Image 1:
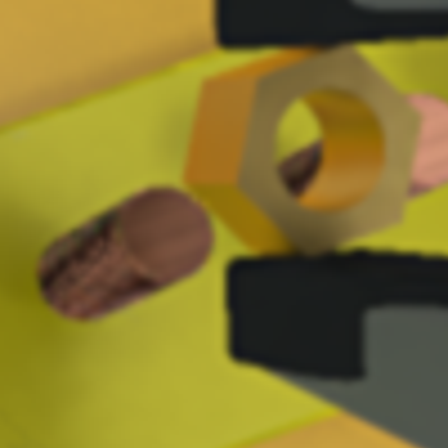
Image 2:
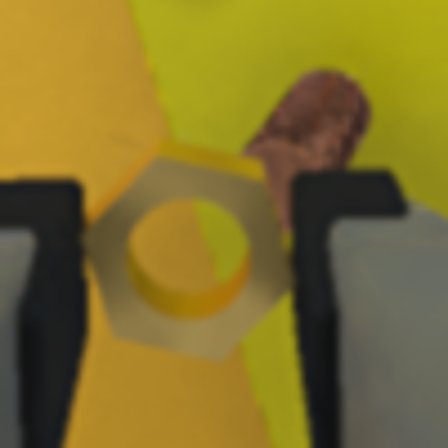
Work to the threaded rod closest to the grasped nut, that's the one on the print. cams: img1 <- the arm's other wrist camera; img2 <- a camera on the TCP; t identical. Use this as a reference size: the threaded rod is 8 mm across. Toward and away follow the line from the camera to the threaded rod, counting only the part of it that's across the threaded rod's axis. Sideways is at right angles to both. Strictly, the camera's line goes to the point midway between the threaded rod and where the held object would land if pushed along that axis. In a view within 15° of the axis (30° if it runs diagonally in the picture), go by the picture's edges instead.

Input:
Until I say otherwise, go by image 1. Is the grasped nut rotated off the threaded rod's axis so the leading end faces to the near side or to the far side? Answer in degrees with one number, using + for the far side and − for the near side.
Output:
-1.0

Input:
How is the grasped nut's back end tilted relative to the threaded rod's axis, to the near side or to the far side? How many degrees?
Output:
Far side, 1.0°

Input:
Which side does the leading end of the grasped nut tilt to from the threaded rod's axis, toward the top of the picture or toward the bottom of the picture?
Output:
Up

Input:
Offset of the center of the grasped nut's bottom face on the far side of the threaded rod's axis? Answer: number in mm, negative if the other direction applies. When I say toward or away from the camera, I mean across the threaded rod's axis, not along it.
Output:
+3

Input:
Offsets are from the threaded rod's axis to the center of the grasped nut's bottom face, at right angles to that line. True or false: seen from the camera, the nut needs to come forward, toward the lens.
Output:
True
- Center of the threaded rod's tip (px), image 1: (167, 232)
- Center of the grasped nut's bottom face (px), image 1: (269, 149)
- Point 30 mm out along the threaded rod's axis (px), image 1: (355, 132)
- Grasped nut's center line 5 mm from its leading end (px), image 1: (313, 150)
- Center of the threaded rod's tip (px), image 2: (276, 189)
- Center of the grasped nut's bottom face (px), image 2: (189, 234)
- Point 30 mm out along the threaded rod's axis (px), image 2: (166, 356)
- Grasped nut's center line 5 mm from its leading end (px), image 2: (188, 252)
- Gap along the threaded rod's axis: 15 mm
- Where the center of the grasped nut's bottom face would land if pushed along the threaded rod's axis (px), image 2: (242, 163)
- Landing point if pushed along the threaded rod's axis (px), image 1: (185, 196)
